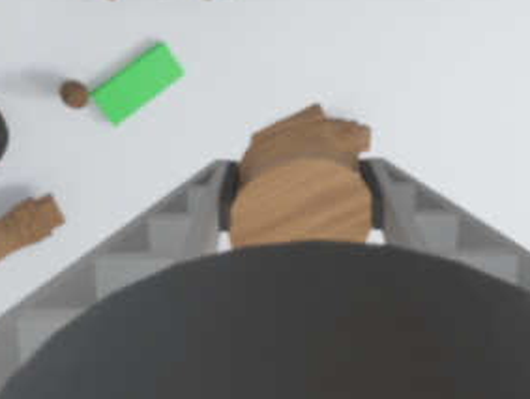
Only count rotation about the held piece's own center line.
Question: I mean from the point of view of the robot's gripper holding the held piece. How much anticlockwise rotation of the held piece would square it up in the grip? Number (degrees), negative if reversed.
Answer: -26
